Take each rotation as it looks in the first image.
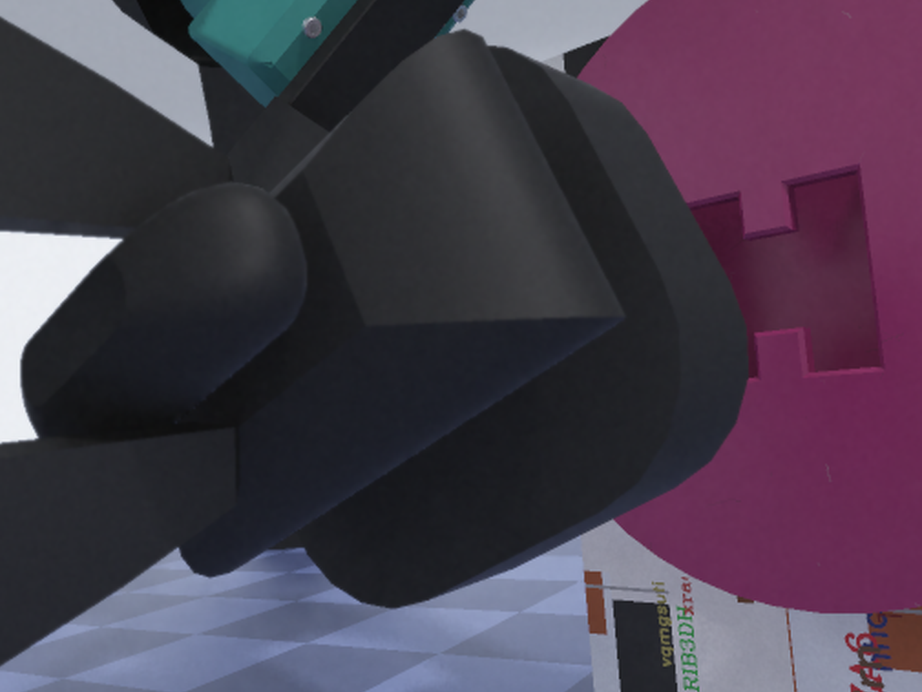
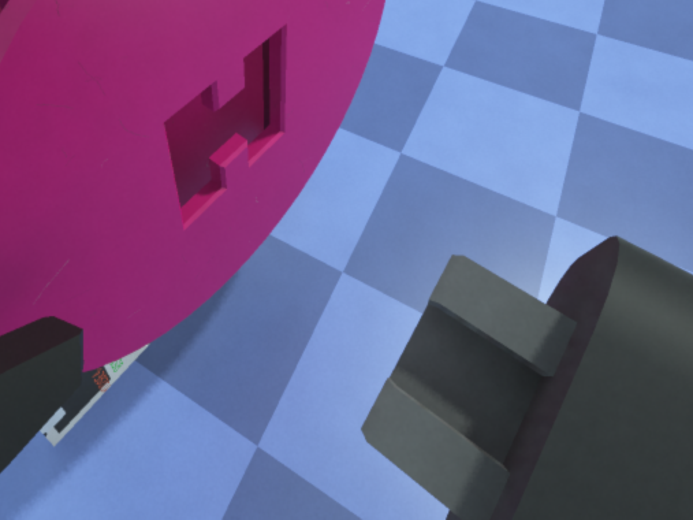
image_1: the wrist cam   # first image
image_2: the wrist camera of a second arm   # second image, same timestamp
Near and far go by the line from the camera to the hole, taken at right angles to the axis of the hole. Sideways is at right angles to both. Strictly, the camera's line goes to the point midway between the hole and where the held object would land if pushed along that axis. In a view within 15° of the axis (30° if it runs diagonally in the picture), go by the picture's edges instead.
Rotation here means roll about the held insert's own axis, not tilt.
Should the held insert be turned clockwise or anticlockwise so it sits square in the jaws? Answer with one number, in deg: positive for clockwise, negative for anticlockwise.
28.7
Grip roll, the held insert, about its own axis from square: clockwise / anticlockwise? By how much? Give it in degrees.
28.7° anticlockwise
